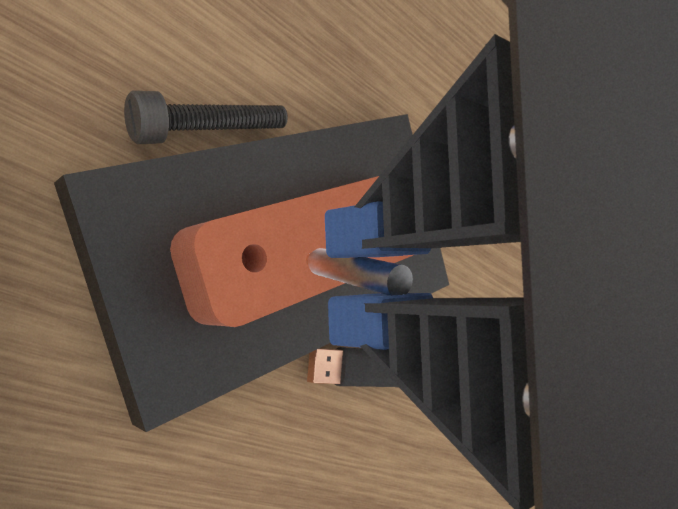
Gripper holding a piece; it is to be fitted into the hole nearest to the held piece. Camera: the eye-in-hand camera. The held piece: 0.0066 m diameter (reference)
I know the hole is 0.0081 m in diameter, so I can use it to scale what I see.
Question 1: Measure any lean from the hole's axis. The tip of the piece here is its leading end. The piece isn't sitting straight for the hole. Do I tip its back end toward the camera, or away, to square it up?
Away
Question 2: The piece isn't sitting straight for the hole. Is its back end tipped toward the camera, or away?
Toward
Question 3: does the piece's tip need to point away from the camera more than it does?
no
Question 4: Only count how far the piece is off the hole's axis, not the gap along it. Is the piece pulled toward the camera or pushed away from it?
pushed
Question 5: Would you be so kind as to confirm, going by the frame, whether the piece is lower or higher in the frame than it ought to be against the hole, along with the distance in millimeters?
Lower, 2.1 mm
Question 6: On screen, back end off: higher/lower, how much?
Lower, 10°
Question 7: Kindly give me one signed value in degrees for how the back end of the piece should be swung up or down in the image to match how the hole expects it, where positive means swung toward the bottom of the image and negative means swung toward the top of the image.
-10°
